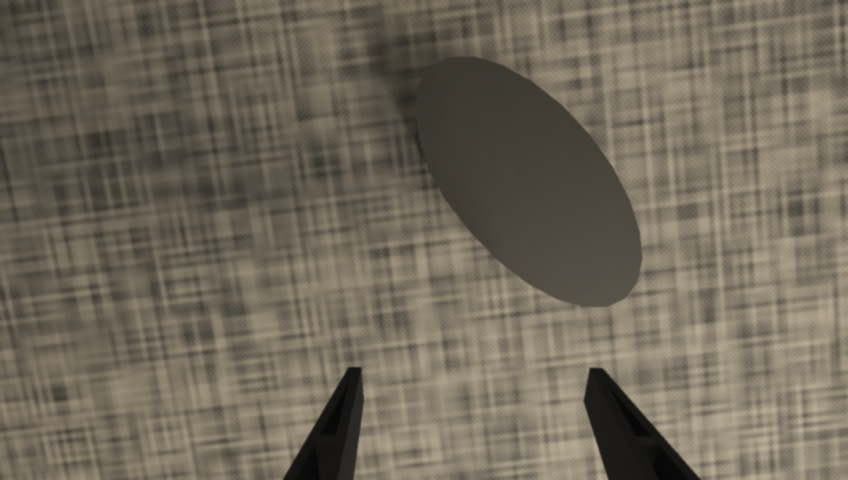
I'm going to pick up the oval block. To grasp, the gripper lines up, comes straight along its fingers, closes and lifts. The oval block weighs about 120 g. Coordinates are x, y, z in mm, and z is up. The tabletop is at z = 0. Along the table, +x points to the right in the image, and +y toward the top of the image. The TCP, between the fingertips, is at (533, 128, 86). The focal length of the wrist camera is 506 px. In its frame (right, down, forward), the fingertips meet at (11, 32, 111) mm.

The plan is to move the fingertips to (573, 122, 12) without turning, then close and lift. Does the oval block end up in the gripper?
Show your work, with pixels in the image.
Open fingertips: (499, 319) and (634, 319)
Their height above the table: 12 mm
Way in: clear.
Between the pads: nothing. They close 8 mm to the side of it.
Answer: No

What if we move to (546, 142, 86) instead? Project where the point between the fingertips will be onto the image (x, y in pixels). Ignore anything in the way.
(533, 320)

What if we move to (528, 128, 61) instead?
(445, 347)

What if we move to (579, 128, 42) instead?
(611, 328)
